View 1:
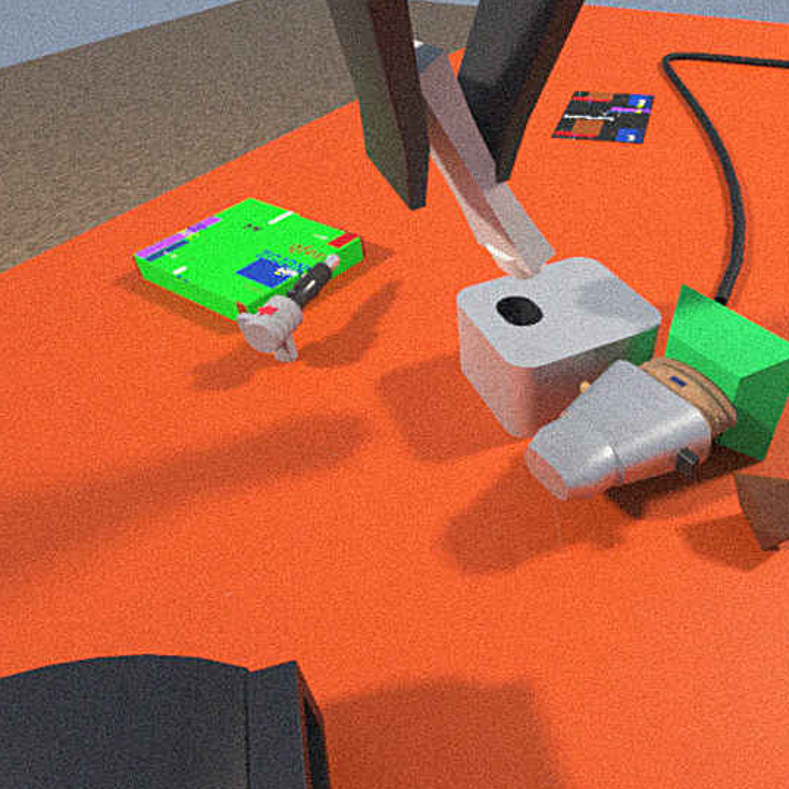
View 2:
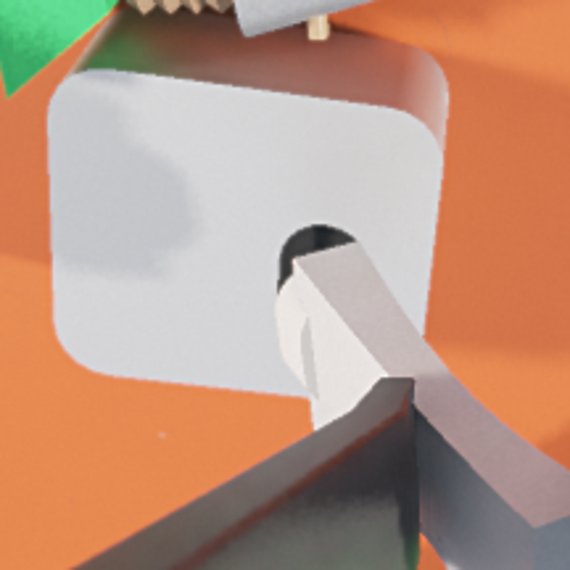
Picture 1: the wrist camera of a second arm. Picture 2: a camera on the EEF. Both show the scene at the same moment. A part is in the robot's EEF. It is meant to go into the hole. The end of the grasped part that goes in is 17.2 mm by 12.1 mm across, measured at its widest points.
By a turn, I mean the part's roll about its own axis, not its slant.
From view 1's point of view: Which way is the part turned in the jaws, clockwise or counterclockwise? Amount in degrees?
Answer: 0°
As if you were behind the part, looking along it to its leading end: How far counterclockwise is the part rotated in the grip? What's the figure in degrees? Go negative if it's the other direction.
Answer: 0
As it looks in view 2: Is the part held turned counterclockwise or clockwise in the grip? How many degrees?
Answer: 0°
